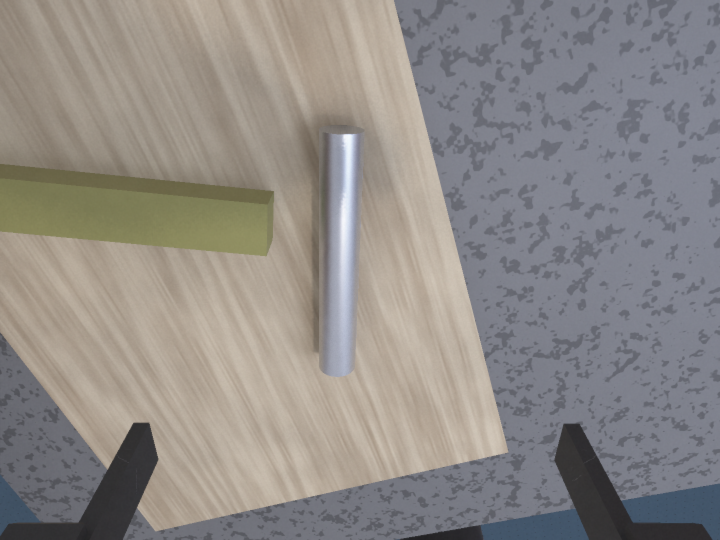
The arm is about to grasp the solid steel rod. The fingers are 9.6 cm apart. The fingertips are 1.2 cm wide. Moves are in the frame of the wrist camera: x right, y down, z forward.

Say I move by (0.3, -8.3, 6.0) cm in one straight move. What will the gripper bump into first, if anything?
Nothing
